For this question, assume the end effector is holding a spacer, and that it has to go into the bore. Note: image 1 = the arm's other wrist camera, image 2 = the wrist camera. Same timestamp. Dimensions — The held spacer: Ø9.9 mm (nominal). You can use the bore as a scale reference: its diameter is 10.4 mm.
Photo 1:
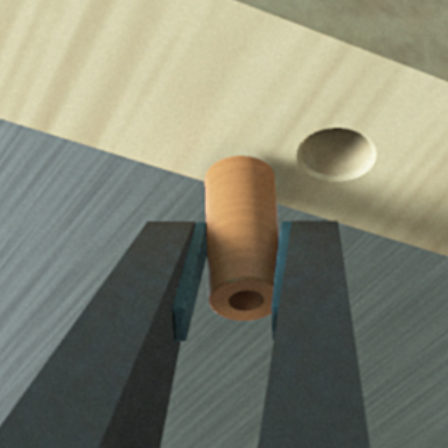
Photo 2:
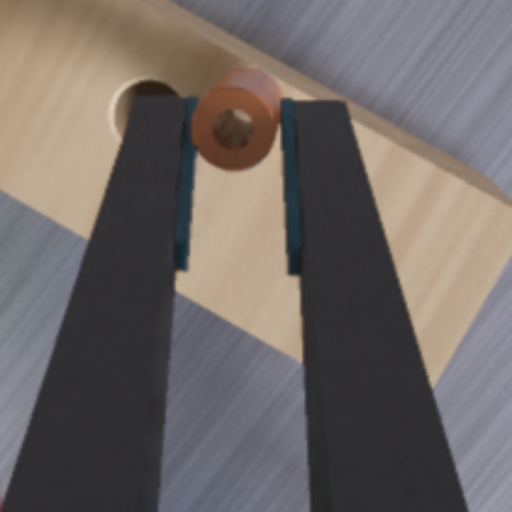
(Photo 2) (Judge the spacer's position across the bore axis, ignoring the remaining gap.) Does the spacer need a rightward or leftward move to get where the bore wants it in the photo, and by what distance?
Leftward, 13.9 mm
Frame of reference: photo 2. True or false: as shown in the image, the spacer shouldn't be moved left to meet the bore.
False
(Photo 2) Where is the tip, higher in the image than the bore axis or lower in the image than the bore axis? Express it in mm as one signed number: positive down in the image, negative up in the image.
-2.4
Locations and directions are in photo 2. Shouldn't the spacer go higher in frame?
No
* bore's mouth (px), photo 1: (336, 155)
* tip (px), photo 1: (240, 178)
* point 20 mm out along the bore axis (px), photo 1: (340, 265)
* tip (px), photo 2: (248, 103)
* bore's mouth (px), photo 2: (149, 116)
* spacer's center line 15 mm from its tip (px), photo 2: (238, 120)
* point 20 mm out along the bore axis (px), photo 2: (128, 142)
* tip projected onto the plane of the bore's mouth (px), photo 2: (248, 101)
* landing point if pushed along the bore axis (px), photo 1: (240, 168)
